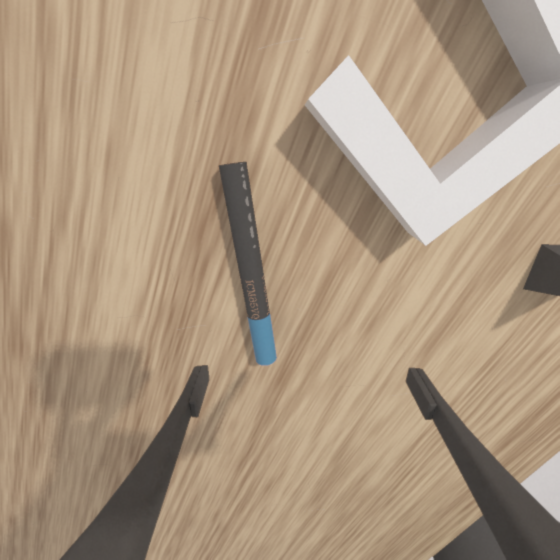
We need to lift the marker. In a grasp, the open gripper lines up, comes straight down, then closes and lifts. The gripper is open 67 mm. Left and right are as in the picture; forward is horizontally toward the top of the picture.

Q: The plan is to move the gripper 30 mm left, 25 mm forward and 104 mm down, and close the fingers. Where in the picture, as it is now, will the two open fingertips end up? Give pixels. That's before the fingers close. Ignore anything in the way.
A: (193, 221) and (301, 222)

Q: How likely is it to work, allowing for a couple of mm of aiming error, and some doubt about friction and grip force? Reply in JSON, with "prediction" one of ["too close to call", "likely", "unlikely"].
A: {"prediction": "likely"}
